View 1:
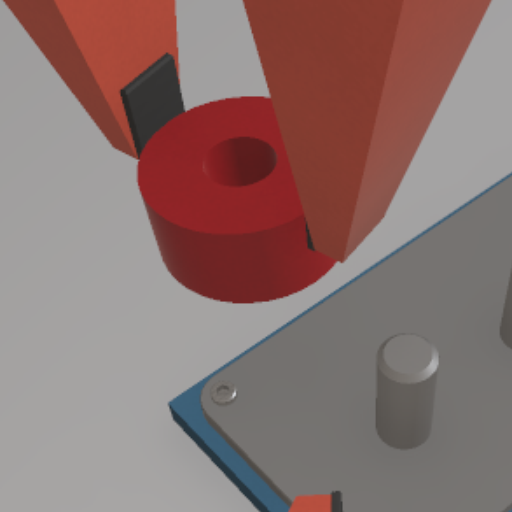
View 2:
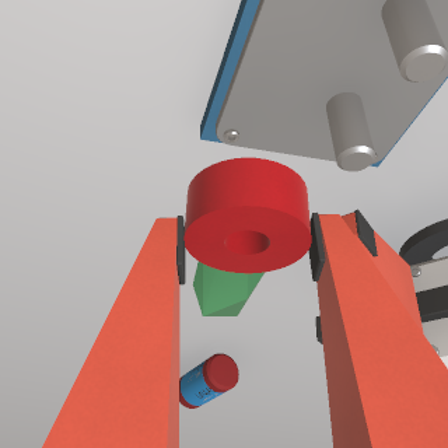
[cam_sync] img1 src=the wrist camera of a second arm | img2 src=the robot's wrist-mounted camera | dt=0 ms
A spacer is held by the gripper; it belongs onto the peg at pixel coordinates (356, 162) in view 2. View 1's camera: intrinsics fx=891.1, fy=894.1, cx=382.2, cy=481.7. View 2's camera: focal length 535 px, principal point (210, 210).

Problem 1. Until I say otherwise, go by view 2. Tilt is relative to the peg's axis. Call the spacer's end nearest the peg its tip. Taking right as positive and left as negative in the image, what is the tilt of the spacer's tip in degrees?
2.9°
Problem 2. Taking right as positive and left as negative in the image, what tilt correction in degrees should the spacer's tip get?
-2.9°
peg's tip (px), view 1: (408, 353)
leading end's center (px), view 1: (254, 233)
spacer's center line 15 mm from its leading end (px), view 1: (240, 162)
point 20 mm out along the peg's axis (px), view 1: (412, 274)
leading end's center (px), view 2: (247, 196)
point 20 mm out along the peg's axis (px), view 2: (369, 219)
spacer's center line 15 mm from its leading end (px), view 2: (247, 242)
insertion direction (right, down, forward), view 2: [-0.02, -0.82, 0.57]
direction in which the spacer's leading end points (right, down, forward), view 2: [0.04, -0.82, 0.58]
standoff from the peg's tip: 11.1 mm
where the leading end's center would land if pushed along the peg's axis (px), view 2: (244, 165)
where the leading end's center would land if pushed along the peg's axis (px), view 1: (261, 277)
